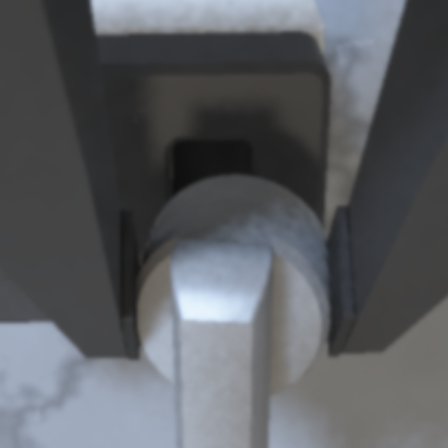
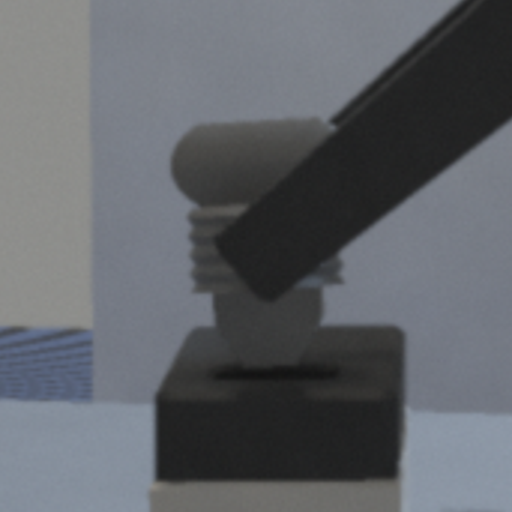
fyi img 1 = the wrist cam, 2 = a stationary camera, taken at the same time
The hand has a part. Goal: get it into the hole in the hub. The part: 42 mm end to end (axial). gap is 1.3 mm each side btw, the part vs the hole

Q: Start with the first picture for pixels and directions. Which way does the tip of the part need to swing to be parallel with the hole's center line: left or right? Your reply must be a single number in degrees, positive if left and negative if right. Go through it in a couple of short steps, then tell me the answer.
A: Tip at (246, 216)
30 mm back along its center line: (226, 336)
If it were straight, that would be at (259, 324)
The difference has a component of 34.5 px left
At about 8.29 px/mm, that's 34.5 / 8.29 = 4.2 mm
Its back end leans asin(4.2 / 30) = 8° that way, so its tip points right
Final answer: 8
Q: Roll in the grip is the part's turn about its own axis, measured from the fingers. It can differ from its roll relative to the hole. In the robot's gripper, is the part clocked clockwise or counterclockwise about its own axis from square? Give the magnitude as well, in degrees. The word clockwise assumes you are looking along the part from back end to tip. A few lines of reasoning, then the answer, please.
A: Across its tip, its midline runs from (230, 215) to (262, 217)
Square in the fingers, that would run from (230, 215) to (262, 217)
So it's rolled about 0°
Final answer: 0°
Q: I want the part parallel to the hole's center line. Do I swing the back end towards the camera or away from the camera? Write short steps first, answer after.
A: If it were straight, the part would be seen about 26° from end-on
It's seen about 29° from end-on
Its back end leans 29 - 26 = 3° away from the camera, so its tip points towards the camera
Final answer: towards
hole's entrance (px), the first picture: (212, 210)
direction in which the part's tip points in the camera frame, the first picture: [0.11, -0.56, 0.82]
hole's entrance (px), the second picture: (275, 371)
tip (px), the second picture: (272, 365)
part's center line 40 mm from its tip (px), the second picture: (259, 130)
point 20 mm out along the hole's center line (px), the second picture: (274, 256)
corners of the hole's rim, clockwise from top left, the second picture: (217, 365), (337, 364), (334, 378), (211, 378)
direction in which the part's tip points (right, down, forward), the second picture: [0.06, 1.00, -0.05]
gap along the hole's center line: 2.1 mm
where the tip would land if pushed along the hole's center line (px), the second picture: (272, 377)
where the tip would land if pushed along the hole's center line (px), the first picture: (245, 210)
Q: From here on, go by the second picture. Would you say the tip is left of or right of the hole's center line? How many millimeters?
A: left, 0.5 mm
